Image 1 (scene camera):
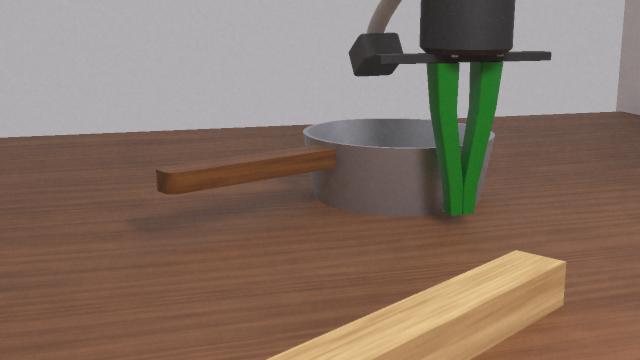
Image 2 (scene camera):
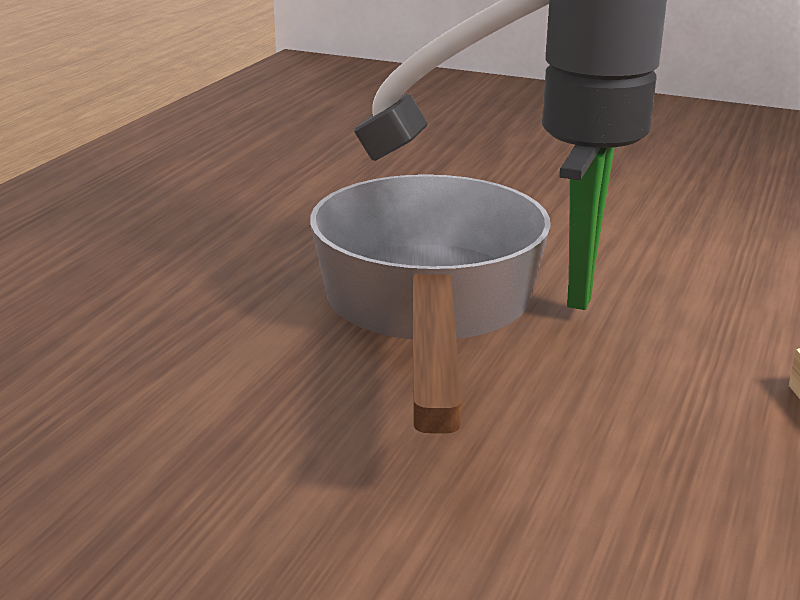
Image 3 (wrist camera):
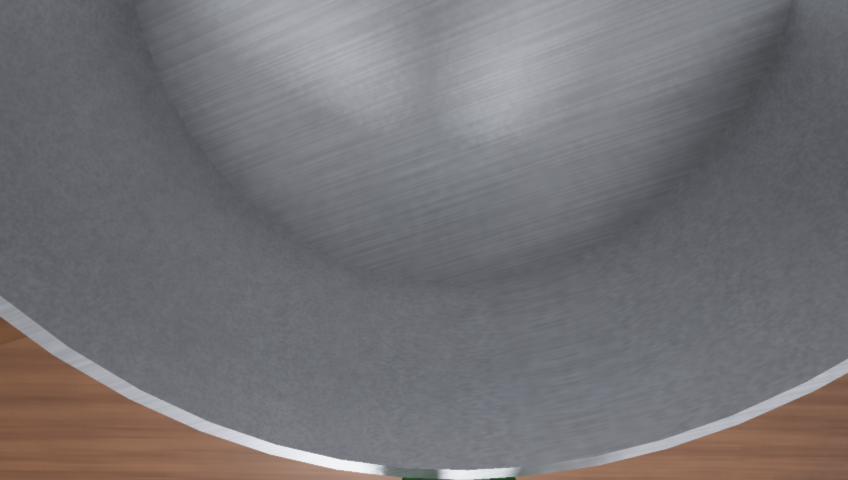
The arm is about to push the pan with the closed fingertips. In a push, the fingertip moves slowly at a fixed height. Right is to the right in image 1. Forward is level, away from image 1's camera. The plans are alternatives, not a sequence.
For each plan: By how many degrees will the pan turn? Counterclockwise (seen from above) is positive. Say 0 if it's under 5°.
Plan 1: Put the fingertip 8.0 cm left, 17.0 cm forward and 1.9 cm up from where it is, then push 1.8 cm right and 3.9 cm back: 0
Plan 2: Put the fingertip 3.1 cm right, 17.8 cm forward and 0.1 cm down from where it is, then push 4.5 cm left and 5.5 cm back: 0
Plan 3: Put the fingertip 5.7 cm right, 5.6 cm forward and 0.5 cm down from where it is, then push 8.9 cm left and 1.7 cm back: -35
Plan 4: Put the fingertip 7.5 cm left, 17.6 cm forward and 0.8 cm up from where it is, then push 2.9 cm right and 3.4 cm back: -7
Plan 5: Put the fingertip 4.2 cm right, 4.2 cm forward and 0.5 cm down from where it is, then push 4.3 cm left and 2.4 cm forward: 0
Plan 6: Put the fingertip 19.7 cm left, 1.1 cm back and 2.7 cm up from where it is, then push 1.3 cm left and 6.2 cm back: 0
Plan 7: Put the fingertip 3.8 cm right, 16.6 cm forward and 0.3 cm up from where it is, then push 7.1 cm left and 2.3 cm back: 24
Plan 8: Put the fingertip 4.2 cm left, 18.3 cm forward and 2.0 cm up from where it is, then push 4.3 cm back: 0
